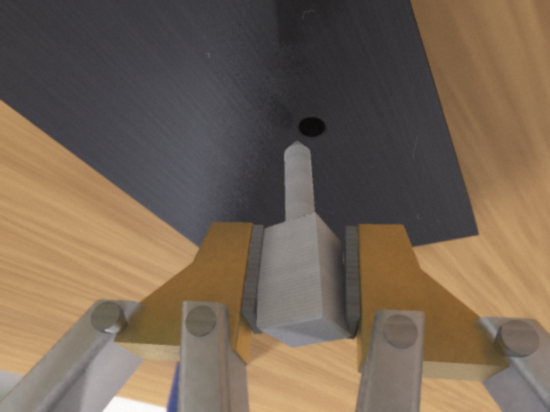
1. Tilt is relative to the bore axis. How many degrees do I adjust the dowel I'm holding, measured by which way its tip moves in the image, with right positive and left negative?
5°

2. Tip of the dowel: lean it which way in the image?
Right

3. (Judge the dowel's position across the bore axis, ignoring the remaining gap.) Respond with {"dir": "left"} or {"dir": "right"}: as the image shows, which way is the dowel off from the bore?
{"dir": "left"}

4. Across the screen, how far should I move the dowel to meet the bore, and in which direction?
3 mm to the right

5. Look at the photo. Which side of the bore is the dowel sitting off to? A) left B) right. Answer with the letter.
A

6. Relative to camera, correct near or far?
Near

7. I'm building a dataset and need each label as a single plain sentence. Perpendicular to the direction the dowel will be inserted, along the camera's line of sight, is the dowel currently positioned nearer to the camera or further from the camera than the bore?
It is positioned further from the camera.

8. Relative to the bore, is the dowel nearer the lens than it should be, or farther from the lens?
Farther
